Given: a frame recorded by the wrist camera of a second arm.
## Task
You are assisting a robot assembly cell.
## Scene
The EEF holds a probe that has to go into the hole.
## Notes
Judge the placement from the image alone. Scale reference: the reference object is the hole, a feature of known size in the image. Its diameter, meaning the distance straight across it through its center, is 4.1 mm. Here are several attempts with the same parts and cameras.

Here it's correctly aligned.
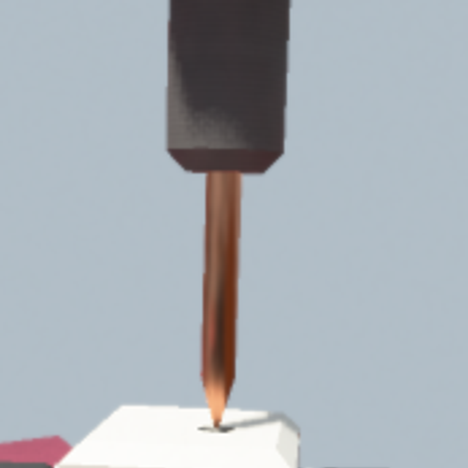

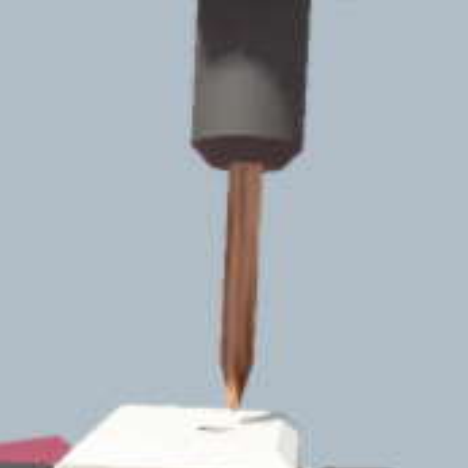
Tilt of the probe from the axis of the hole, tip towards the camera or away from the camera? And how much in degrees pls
towards, 7°

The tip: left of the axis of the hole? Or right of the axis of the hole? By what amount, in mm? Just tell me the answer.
right, 1.9 mm
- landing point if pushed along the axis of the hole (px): (233, 425)
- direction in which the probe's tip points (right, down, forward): [-0.05, 1.00, 0.08]

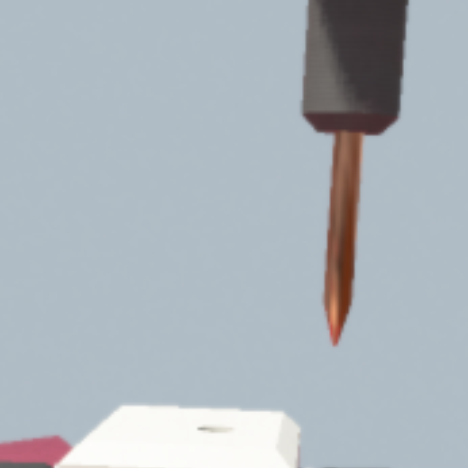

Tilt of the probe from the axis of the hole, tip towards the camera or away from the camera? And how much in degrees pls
away, 1°

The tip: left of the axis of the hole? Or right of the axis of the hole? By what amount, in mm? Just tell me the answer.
right, 13.6 mm
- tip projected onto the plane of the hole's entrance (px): (332, 395)
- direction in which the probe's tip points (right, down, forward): [-0.04, 0.97, 0.22]

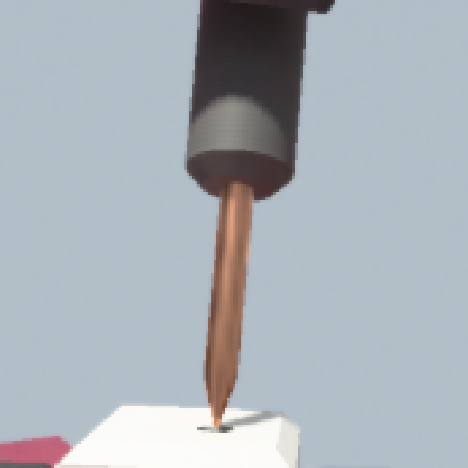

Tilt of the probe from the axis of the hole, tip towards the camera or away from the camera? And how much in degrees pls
towards, 19°

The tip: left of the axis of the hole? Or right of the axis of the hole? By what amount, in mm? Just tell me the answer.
left, 0.1 mm
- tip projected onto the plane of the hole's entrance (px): (215, 429)
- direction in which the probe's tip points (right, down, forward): [-0.09, 0.99, -0.12]

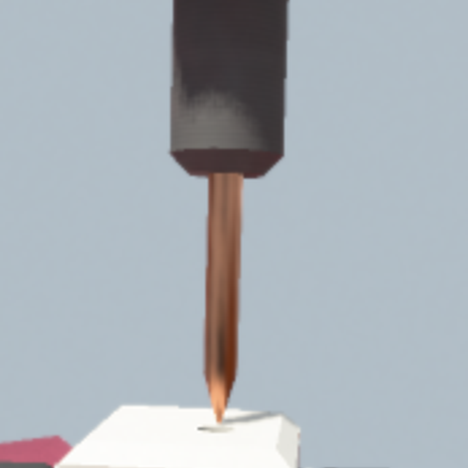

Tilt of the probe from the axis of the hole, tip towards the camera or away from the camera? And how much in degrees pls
towards, 4°

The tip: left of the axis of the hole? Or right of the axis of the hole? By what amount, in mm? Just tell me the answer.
right, 0.3 mm
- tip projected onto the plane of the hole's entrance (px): (218, 424)
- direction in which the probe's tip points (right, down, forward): [-0.03, 0.99, 0.14]

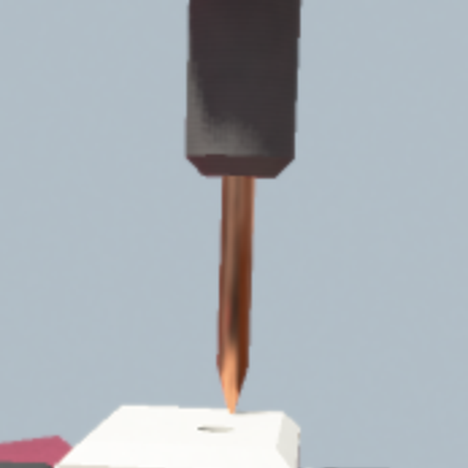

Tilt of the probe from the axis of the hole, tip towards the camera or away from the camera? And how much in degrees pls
0°

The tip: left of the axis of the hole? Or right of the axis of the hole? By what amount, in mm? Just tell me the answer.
right, 1.6 mm
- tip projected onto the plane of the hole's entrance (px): (231, 414)
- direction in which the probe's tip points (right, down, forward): [-0.03, 0.98, 0.20]

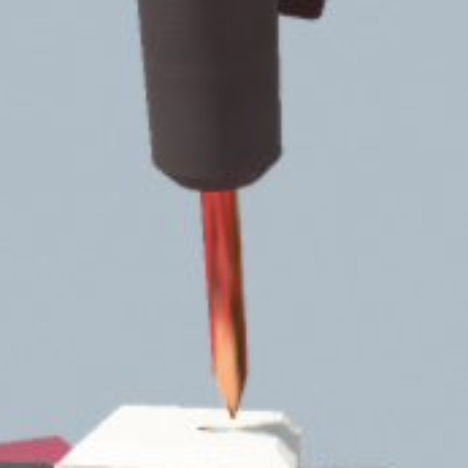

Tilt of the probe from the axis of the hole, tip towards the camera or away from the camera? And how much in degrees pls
away, 22°

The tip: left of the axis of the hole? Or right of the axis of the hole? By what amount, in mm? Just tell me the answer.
right, 1.8 mm
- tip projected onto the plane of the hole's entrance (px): (232, 430)
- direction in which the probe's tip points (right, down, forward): [0.06, 0.83, 0.55]

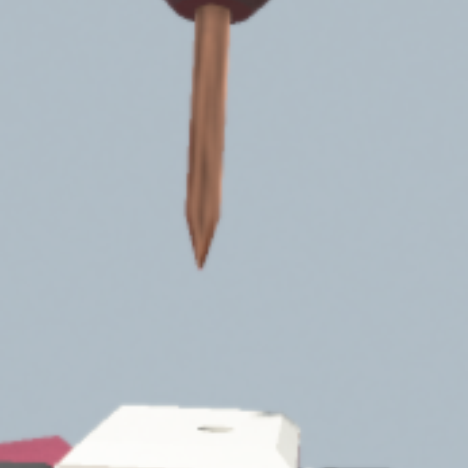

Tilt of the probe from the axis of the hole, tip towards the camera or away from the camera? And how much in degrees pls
towards, 10°

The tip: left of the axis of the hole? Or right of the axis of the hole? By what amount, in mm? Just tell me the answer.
left, 2.2 mm
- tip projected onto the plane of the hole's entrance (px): (195, 428)
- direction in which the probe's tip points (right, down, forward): [-0.05, 1.00, 0.03]
